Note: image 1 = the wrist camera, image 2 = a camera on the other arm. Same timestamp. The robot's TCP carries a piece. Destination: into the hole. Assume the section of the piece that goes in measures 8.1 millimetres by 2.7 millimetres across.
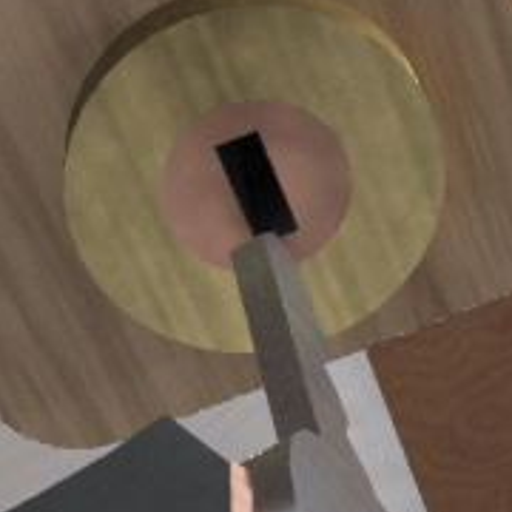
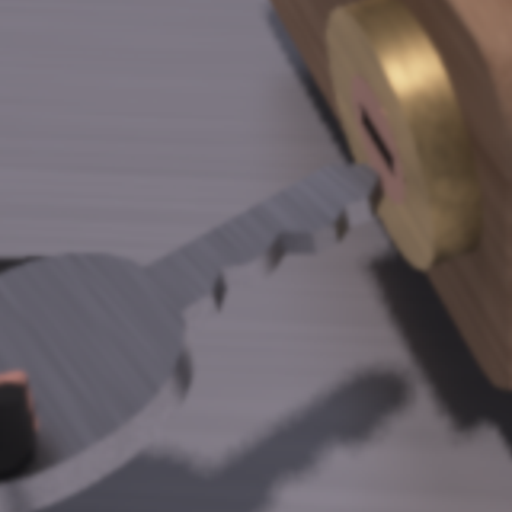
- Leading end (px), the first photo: [265, 251]
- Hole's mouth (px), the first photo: [257, 188]
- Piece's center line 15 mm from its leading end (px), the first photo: [306, 393]
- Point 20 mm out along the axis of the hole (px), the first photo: [285, 324]
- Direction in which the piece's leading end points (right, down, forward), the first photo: [-0.20, -0.61, 0.76]
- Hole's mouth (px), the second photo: [377, 139]
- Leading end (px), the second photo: [375, 179]
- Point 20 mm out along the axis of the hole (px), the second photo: [189, 205]
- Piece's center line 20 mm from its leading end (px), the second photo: [203, 278]
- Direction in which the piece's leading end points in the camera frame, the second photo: [0.79, -0.42, 0.44]
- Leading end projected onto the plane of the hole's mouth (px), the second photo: [393, 173]
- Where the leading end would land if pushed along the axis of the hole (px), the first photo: [263, 239]
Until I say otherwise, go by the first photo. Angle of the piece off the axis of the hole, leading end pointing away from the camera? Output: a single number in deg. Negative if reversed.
-13
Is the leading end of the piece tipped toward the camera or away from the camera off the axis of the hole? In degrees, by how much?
Toward, 13 degrees
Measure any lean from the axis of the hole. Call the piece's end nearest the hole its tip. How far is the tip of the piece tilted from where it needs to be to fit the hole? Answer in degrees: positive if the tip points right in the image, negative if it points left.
-3°
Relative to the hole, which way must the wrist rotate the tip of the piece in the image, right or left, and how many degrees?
Right, 3 degrees
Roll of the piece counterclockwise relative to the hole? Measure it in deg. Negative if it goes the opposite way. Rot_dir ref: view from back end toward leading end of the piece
10
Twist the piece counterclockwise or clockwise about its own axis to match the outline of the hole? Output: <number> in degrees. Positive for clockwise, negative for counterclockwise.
10
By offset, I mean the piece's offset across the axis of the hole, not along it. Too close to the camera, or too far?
Too far.
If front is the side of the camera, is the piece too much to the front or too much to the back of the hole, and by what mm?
Too much to the back, 4 mm.
